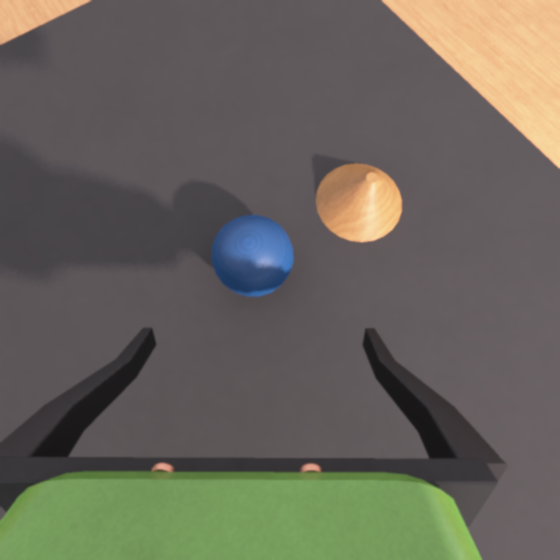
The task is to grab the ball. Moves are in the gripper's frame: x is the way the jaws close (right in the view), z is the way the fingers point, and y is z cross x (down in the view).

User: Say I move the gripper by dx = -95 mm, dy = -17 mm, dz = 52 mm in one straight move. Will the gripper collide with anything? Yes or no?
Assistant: Yes

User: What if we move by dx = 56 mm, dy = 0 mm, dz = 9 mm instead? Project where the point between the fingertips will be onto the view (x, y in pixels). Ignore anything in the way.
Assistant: (373, 325)

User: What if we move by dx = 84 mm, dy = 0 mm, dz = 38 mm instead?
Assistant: (406, 295)

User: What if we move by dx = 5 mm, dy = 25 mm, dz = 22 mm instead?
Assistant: (271, 347)

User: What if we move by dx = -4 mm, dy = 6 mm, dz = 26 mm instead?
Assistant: (255, 314)

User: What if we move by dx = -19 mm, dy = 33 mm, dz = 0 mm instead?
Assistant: (225, 387)

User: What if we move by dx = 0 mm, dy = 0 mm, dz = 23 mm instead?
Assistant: (262, 309)

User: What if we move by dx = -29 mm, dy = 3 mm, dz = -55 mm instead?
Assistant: (146, 466)

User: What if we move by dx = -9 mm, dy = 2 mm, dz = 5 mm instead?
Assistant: (241, 333)
